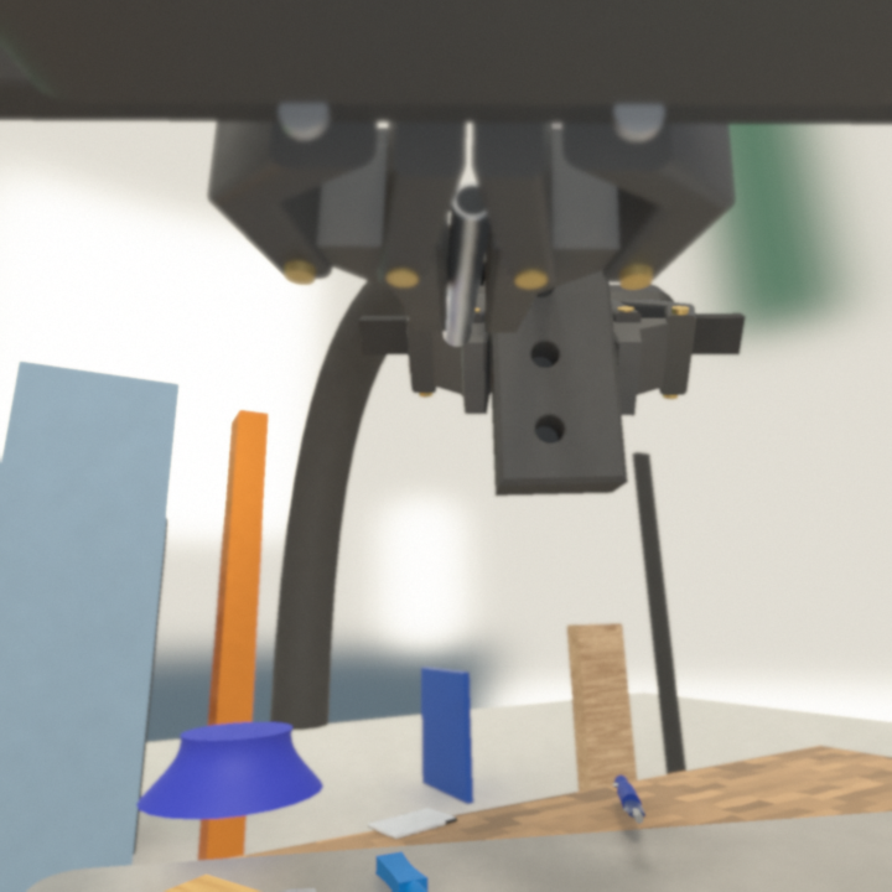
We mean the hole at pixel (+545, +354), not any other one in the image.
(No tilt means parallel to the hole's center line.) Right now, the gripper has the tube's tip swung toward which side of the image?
Left
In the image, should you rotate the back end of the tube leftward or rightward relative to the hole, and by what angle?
Leftward, 3°
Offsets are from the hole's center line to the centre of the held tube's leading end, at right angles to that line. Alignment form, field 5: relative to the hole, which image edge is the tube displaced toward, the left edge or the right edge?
Left edge
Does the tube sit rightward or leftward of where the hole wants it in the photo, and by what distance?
Leftward, 21.7 mm
